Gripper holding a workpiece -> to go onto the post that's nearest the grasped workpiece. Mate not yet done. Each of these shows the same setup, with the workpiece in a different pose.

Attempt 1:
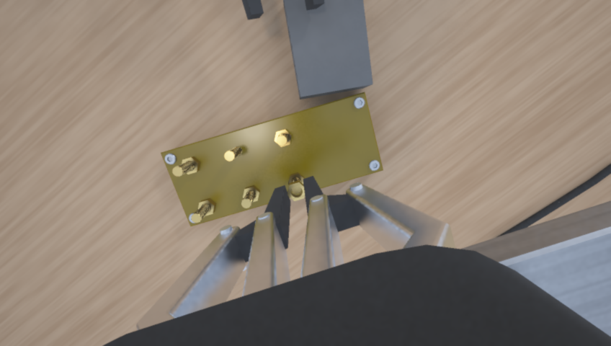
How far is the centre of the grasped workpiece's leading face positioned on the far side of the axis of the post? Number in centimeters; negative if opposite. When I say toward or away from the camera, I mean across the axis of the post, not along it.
0.00
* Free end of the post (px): (296, 188)
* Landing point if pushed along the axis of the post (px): (296, 188)
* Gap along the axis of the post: 0.10 cm

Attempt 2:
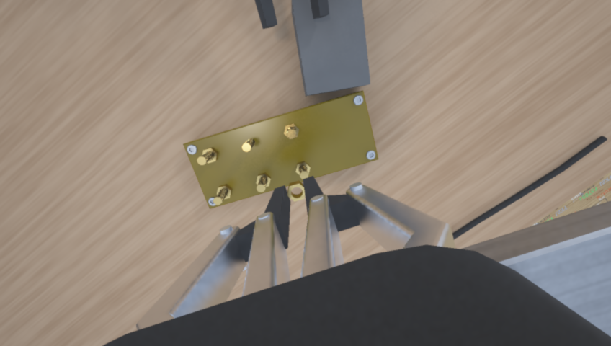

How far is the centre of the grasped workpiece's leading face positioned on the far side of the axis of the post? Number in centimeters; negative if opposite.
0.00
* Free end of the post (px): (304, 175)
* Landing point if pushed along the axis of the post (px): (295, 176)

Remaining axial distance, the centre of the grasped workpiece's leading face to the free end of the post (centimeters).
Unclear from this far: probably 1.70 to 3.60 cm. A closer look would settle it.

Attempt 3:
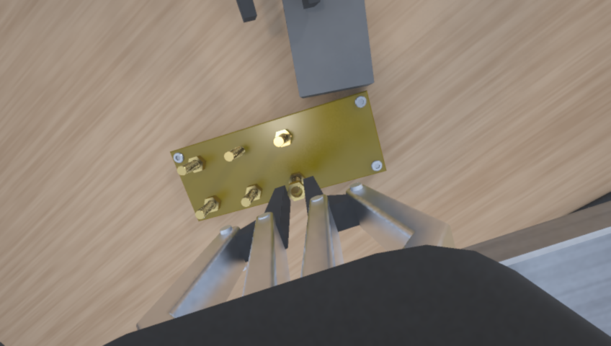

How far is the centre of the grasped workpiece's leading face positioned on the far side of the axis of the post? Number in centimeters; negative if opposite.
-0.13
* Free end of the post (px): (293, 189)
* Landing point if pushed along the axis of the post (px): (297, 188)
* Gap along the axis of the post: 0.24 cm

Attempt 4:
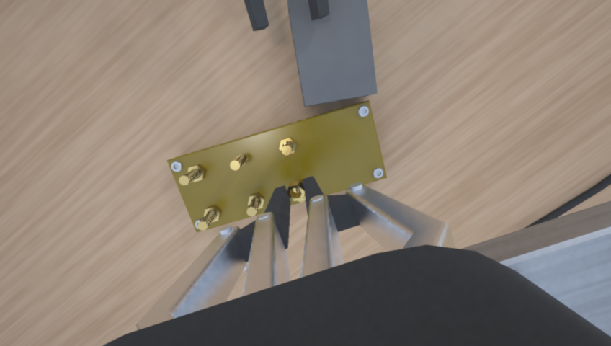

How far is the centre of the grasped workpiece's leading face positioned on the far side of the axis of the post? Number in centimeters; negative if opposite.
-0.61
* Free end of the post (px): (301, 197)
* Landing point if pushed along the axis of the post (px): (297, 187)
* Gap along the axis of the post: 0.18 cm
